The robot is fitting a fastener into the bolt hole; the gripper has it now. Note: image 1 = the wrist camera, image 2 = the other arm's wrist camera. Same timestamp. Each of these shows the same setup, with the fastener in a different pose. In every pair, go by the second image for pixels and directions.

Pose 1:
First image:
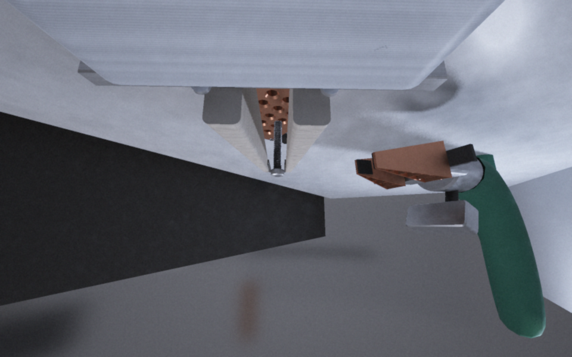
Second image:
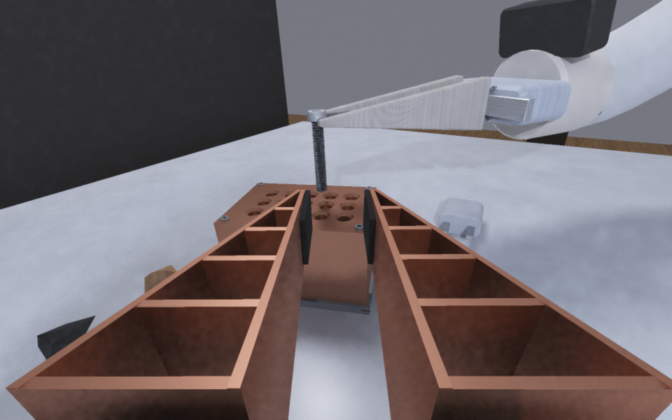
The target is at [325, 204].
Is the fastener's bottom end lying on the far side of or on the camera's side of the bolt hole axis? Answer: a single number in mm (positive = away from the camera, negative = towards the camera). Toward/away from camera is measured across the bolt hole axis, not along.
-1
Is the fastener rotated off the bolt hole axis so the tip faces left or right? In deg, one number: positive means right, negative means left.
0
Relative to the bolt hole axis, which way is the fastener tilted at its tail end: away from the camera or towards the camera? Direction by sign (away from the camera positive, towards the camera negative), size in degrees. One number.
0

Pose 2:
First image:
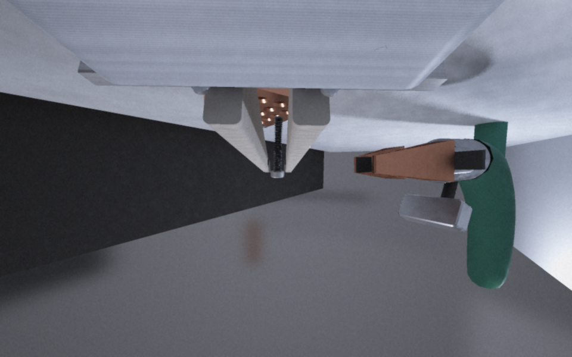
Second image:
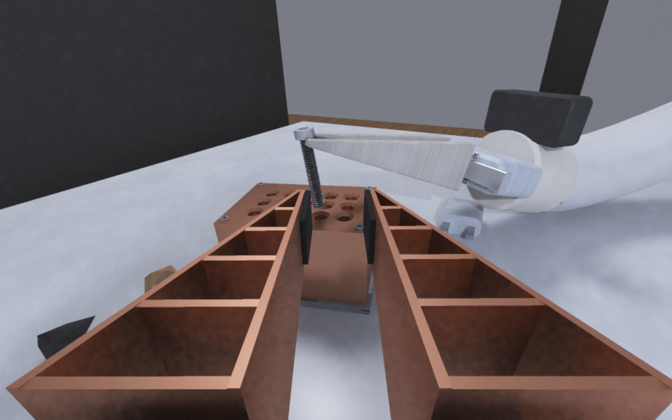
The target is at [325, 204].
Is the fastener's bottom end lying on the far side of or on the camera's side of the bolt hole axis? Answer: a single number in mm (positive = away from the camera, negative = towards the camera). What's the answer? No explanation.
-10
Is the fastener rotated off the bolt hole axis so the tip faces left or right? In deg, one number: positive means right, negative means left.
7
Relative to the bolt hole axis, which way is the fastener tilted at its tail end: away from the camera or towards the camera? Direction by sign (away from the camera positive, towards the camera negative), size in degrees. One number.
-1

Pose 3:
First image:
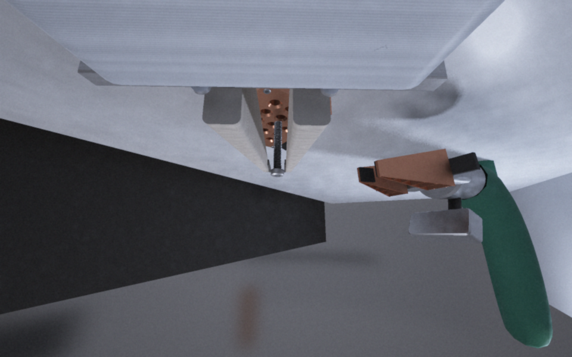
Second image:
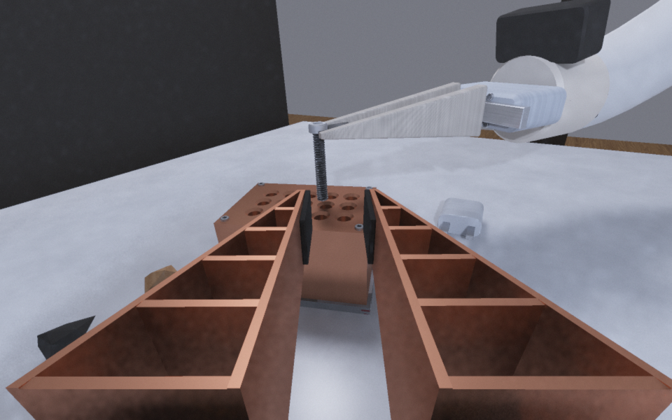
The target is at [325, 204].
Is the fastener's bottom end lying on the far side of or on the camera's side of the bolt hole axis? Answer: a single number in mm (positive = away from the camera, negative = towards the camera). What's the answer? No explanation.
2
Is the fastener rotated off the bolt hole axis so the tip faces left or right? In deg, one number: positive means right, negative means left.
0
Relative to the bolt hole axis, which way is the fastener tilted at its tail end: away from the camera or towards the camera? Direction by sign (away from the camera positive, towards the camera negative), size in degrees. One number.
0
